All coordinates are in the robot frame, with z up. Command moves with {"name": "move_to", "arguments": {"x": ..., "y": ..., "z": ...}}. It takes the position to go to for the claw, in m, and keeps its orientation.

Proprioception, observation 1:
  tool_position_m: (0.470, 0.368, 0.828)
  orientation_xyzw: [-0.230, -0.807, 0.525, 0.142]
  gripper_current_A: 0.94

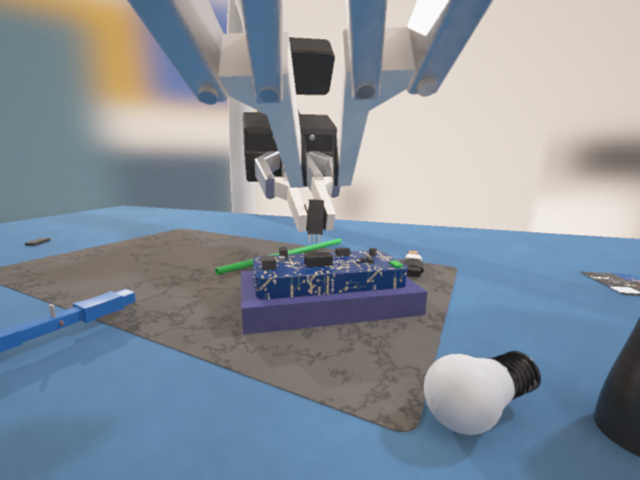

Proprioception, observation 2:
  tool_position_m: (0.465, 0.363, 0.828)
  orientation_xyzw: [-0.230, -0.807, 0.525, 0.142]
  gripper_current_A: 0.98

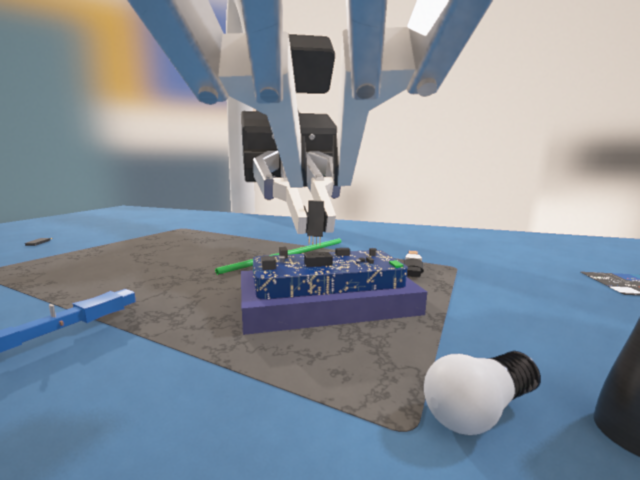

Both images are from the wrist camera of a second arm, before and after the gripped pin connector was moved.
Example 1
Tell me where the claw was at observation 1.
(0.470, 0.368, 0.828)
